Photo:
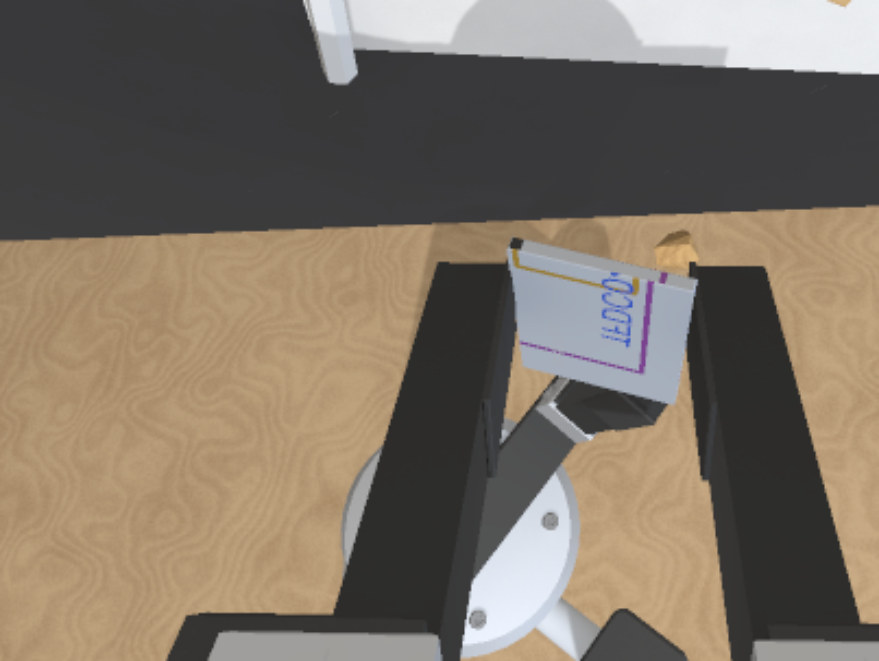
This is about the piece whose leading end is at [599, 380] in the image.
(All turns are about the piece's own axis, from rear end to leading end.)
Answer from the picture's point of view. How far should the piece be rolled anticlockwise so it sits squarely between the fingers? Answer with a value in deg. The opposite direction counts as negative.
14.7
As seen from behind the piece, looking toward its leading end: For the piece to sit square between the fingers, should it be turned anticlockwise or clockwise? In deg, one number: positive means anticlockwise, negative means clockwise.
14.7
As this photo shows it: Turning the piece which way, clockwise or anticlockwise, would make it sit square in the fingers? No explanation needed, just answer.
anticlockwise
